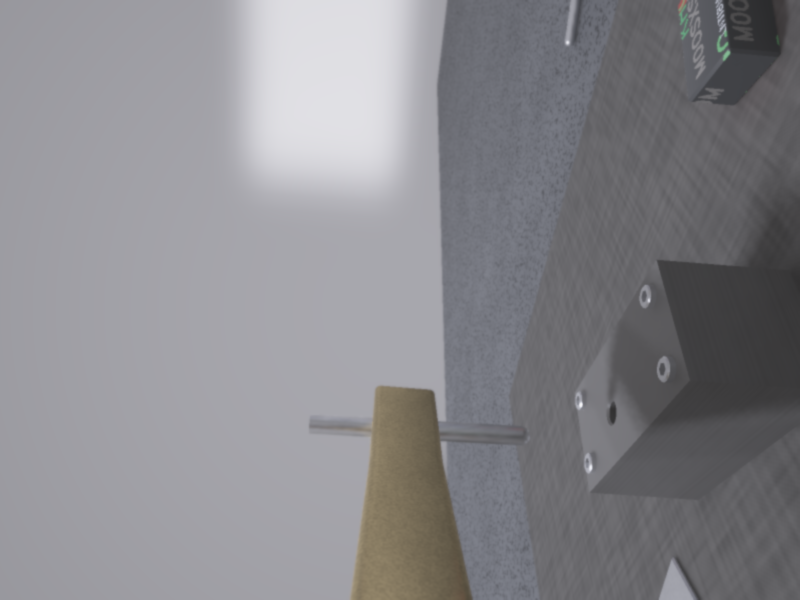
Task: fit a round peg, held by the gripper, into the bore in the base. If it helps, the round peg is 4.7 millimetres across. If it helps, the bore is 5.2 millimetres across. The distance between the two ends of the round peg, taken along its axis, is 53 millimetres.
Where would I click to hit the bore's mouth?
(611, 412)
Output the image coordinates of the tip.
(529, 436)
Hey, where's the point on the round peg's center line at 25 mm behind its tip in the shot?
(425, 430)
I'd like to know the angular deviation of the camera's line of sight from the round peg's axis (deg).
76
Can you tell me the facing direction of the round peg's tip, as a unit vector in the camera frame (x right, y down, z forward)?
[1.00, 0.06, 0.02]
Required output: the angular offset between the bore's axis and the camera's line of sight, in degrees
69
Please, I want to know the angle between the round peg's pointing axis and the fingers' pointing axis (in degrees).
90
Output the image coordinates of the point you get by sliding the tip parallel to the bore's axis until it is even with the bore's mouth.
(603, 441)
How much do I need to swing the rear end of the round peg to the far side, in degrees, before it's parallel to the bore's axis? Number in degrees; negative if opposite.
-1
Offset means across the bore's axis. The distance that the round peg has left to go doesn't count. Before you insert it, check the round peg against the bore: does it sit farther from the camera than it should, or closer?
Farther
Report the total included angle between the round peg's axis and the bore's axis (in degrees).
1
